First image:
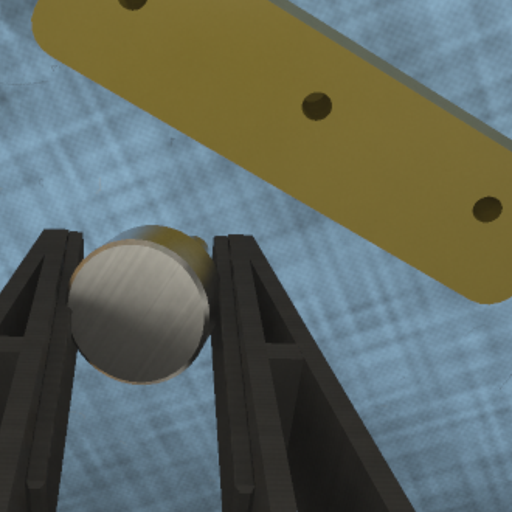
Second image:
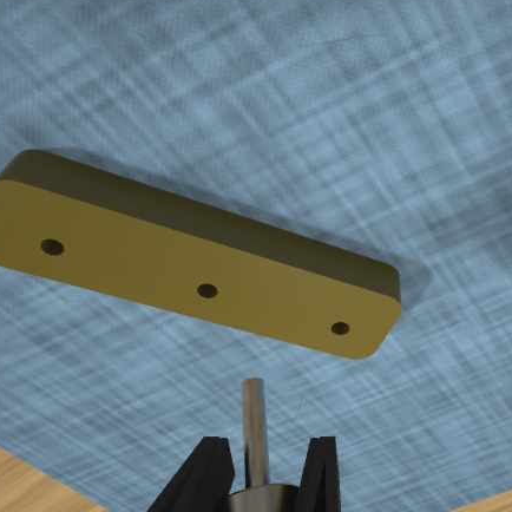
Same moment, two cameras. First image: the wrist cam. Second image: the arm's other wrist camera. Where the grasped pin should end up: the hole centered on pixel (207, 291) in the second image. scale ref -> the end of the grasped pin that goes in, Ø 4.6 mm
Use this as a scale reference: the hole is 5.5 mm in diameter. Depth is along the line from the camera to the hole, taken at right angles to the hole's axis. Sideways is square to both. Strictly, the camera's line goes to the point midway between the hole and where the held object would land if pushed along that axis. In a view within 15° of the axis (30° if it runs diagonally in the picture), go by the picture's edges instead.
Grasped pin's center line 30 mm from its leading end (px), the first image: [139, 309]
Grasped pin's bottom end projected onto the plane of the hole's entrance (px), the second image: [276, 258]

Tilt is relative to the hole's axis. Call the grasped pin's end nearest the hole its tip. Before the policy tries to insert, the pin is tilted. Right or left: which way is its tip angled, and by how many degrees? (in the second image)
Left, 14.2 degrees
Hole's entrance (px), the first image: [316, 106]
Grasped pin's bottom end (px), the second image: [252, 382]

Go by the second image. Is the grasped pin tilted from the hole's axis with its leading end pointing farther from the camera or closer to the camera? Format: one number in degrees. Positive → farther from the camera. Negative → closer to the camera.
-12.0

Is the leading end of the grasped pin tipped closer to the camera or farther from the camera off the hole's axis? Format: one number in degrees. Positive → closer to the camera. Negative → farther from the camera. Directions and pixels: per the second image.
12.0
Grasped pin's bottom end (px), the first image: [193, 251]
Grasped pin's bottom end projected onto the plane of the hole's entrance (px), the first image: [203, 151]
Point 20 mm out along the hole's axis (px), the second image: [188, 350]

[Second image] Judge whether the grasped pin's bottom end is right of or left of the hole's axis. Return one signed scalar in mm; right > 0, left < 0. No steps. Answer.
15
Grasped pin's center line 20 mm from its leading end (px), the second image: [258, 483]

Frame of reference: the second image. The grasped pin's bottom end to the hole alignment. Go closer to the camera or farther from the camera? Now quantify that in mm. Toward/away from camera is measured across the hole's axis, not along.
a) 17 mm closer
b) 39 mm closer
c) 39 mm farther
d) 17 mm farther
d

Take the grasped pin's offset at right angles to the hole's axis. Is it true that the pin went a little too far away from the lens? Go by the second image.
No

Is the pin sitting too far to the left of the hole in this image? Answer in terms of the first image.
Yes

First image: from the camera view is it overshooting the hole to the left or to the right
to the left
